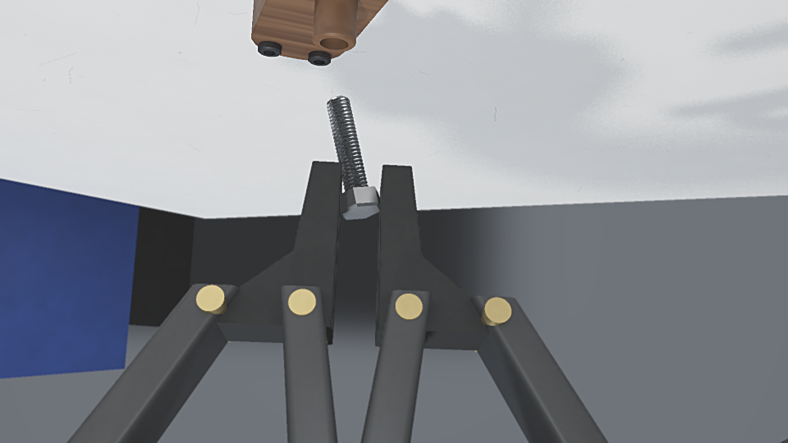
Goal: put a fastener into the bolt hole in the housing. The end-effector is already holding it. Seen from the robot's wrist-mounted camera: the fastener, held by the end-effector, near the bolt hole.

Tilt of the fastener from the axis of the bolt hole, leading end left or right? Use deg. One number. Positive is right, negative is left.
-13

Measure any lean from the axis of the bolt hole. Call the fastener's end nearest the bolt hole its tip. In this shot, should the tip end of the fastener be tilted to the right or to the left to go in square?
It should be tilted to the right.

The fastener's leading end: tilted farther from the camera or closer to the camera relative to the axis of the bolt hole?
farther

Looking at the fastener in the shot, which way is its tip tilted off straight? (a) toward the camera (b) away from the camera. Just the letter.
b

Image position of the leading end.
(337,101)

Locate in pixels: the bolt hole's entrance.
(334,44)

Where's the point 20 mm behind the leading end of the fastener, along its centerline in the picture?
(356,190)

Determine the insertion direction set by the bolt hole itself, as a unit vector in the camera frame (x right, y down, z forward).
[0.04, -0.99, 0.12]

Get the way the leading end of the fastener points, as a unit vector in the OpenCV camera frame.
[-0.21, -0.93, 0.29]

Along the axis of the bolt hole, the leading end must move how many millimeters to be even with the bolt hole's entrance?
13 mm

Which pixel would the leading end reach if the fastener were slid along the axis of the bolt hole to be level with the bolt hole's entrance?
(340,43)

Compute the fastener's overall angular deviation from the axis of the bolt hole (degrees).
18 deg
